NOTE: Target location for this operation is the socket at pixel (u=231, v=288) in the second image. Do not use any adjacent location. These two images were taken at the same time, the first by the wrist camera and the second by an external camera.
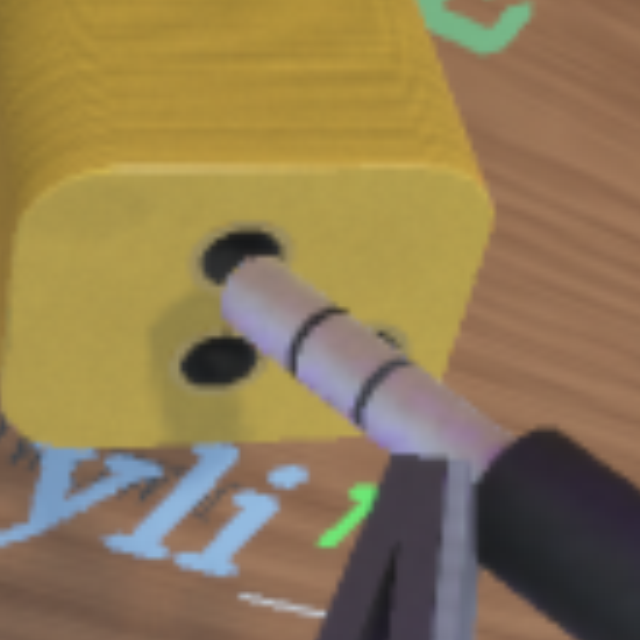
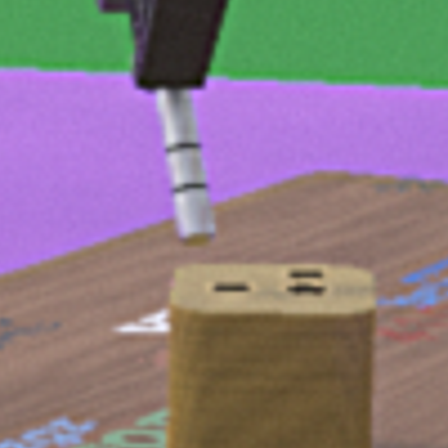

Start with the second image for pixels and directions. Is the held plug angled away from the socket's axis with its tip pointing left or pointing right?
Right

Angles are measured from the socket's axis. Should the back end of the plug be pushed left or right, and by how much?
Right, 10°

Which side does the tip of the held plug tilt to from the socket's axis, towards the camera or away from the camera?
Towards

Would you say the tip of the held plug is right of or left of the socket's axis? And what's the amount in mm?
Left, 5.9 mm
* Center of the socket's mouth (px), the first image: (241,258)
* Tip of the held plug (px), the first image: (244,284)
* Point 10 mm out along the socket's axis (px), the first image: (264,348)
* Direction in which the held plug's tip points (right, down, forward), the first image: [-0.74, -0.45, 0.51]
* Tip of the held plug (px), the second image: (198,243)
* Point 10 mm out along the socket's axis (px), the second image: (232,232)
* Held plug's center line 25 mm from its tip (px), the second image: (175,108)
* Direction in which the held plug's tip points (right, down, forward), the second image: [0.13, 0.96, -0.23]
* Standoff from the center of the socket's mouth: 8.4 mm
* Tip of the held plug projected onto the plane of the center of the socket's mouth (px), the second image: (197,290)
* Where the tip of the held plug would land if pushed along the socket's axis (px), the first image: (225,208)

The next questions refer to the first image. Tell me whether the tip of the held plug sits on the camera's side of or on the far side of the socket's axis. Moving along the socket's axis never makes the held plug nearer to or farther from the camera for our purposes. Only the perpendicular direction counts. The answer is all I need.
Camera's side

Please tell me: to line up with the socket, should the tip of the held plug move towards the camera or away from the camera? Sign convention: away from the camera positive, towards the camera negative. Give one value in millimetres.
+6.2

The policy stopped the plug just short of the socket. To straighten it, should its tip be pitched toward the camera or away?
Its tip should be pitched toward the camera.
